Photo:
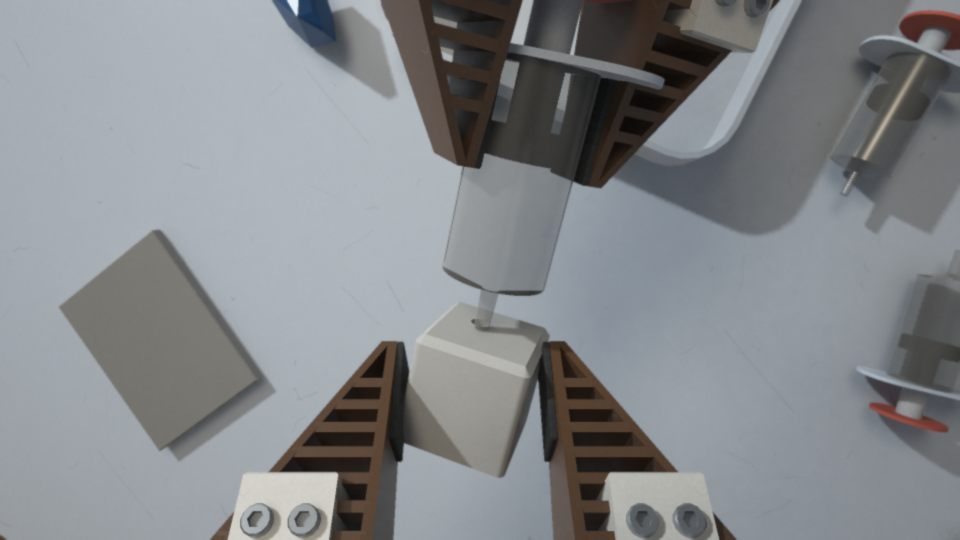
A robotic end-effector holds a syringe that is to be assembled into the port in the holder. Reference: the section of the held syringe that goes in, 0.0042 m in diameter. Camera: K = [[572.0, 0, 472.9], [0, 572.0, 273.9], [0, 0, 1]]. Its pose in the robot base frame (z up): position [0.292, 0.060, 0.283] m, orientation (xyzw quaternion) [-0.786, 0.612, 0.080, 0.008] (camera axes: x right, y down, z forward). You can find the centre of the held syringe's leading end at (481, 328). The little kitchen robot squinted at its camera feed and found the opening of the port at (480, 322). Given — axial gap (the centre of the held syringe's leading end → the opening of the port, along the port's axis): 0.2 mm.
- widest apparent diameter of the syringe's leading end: 15 px
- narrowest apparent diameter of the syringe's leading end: 6 px
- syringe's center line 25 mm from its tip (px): (505, 225)
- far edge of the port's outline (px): (481, 319)
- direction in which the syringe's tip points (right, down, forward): [-0.21, 0.93, 0.30]
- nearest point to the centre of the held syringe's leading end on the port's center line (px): (480, 322)
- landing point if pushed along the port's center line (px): (481, 328)
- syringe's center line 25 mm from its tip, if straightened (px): (505, 225)

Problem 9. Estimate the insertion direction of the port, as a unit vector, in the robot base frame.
[-0.98, 0.00, -0.18]

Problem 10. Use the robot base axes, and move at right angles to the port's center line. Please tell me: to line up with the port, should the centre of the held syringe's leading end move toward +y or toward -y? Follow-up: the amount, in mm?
0.7 mm +y

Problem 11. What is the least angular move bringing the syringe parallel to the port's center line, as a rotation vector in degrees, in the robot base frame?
[0, 0, 0]

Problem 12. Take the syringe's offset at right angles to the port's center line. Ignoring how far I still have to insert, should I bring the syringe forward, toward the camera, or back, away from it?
I should bring it back.

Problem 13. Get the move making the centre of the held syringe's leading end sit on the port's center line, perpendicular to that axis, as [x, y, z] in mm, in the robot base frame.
[0.6, 0.7, -3.3]
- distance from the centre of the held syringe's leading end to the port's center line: 3.4 mm
